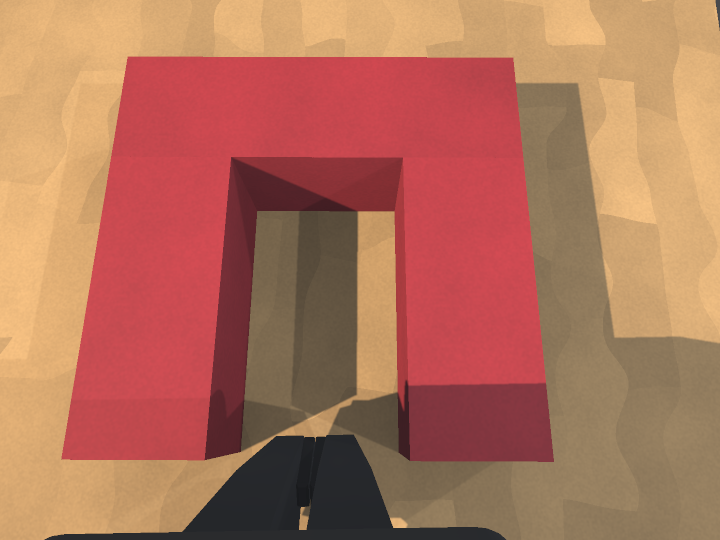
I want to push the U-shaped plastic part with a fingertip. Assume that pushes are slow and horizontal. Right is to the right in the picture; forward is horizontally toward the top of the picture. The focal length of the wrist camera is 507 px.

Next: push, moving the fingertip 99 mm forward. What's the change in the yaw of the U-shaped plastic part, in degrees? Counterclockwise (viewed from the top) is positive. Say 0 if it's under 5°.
0

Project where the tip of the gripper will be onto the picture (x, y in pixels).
[325, 67]

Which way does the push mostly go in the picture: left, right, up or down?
up

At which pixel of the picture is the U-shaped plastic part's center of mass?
[320, 234]

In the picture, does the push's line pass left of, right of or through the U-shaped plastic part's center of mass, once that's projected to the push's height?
Through it

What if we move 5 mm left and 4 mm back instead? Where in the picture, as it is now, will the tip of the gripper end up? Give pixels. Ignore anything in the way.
[292, 464]

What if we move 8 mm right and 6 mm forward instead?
[350, 417]
